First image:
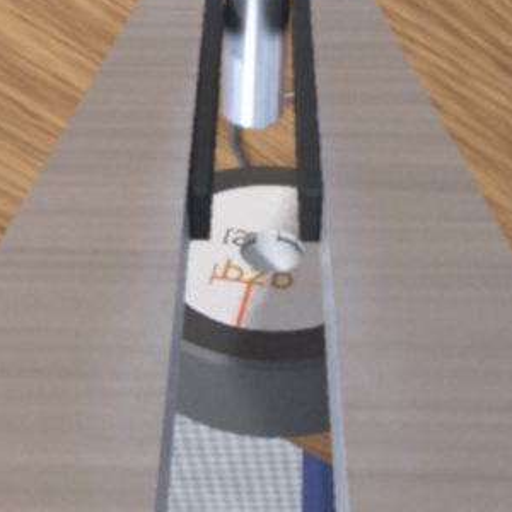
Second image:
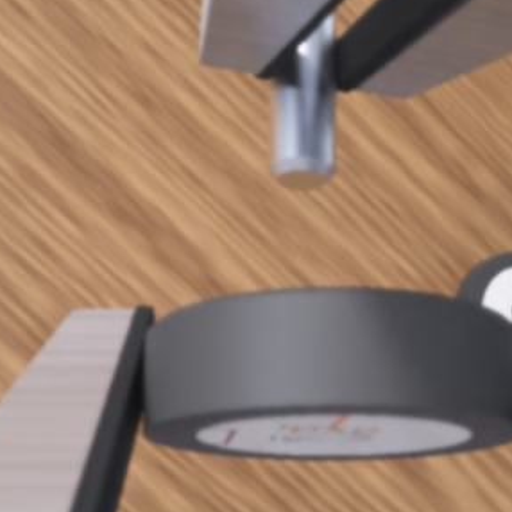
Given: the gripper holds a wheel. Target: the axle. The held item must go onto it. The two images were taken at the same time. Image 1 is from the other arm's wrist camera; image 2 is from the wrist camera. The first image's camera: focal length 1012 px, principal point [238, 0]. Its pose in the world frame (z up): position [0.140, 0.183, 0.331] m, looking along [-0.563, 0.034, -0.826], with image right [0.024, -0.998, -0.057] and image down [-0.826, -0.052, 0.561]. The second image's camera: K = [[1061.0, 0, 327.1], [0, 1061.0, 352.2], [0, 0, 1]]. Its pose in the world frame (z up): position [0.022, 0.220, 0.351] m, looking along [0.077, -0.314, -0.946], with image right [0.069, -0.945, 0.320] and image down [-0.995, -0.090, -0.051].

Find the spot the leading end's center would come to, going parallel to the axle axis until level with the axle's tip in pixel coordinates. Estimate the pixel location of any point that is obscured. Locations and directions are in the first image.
[278, 125]
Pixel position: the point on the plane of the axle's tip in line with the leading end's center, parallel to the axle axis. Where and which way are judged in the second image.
[334, 179]
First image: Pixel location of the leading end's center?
[271, 250]
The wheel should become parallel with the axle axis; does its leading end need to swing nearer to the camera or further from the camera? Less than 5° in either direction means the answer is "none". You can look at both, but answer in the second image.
none
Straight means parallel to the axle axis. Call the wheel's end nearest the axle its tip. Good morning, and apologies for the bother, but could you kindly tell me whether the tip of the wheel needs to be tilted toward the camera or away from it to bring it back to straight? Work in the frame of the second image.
Away
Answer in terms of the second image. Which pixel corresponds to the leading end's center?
[333, 336]
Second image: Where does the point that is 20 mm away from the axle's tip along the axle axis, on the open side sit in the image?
[299, 339]
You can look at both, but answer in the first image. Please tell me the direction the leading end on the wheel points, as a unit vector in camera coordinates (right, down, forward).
[0.01, -0.91, -0.42]
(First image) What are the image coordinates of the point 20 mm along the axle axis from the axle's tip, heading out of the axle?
[246, 242]
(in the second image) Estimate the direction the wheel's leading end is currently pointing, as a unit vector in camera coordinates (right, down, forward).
[0.00, -0.98, 0.22]
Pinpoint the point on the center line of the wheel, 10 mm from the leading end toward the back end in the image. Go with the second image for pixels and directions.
[333, 421]
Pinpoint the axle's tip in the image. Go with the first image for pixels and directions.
[252, 117]
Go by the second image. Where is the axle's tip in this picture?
[301, 180]
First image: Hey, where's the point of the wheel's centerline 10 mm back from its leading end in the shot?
[269, 306]
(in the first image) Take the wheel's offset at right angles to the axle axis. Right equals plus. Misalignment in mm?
3.6 mm
